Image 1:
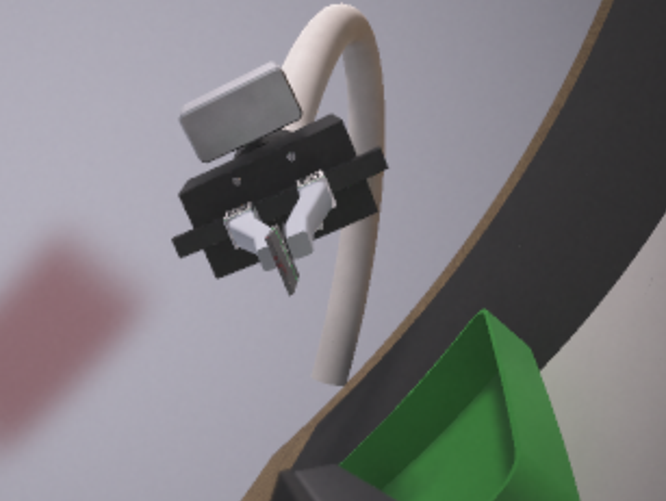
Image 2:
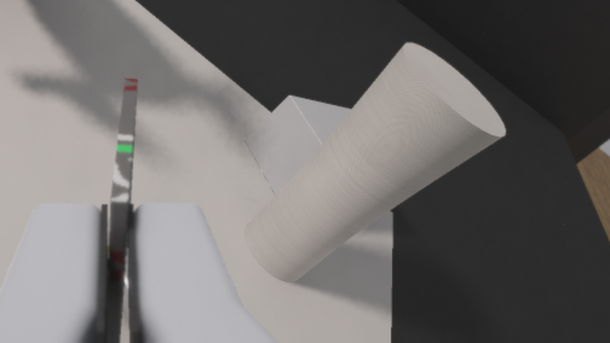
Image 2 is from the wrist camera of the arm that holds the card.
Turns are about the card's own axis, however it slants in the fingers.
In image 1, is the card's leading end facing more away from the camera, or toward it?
Toward
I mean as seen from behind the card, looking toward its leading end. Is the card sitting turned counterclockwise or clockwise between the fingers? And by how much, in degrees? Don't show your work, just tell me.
Clockwise, 3°
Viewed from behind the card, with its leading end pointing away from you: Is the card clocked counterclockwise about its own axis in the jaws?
No
